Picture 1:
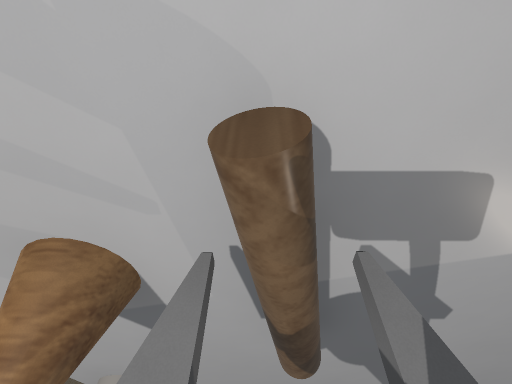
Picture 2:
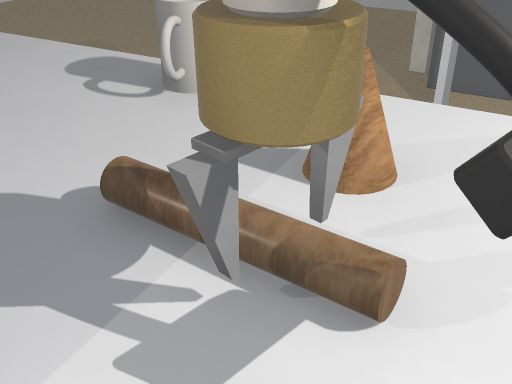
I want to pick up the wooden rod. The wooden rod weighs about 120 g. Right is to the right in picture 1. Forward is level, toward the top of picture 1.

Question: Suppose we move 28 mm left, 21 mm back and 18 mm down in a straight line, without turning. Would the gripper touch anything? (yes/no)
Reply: yes
